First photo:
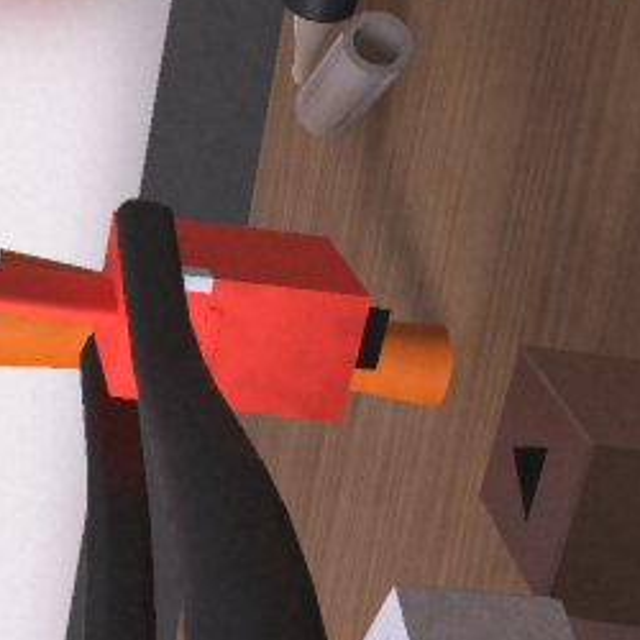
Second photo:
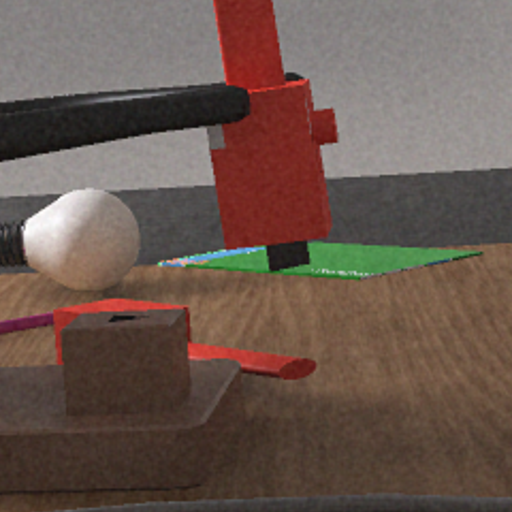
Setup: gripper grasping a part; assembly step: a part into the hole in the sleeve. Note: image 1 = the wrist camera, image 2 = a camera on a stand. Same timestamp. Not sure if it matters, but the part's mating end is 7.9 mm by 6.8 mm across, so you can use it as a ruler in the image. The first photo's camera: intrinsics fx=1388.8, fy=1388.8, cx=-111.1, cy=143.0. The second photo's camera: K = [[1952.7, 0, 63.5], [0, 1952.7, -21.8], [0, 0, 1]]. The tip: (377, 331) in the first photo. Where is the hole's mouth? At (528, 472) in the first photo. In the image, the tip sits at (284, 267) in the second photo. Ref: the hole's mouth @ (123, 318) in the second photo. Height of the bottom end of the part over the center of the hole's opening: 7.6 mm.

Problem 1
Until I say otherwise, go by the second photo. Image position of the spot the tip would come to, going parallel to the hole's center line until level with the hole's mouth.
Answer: (288, 310)
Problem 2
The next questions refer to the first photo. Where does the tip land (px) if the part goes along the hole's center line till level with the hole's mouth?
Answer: (444, 340)
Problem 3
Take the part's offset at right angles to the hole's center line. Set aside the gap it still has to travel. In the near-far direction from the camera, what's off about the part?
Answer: It's too far from the camera.
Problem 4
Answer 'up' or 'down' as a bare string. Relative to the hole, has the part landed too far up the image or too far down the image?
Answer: up
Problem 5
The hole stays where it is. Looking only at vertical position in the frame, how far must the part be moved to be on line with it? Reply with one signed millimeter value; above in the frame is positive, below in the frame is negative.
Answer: -13 mm
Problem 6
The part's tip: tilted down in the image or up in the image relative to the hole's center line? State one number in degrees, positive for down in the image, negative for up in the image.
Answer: -1
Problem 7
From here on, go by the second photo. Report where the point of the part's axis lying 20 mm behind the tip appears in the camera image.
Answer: (266, 153)
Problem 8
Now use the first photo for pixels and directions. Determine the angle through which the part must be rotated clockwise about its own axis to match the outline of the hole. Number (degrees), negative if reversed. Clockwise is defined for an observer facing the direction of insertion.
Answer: 1
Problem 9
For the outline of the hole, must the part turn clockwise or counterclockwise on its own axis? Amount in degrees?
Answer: 1 degree clockwise
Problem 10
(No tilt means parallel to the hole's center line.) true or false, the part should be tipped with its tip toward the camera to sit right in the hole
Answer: true
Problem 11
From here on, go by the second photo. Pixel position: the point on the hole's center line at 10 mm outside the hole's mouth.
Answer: (119, 261)
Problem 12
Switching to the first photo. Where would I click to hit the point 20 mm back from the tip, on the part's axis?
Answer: (208, 311)
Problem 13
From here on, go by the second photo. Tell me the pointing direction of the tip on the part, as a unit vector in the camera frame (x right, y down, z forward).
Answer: [0.15, 0.99, -0.02]
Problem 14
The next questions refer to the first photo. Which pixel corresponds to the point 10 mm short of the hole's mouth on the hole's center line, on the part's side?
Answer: (423, 458)
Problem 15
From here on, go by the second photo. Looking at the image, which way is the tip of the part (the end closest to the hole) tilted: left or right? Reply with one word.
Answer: right
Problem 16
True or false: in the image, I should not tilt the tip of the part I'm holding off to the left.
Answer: False
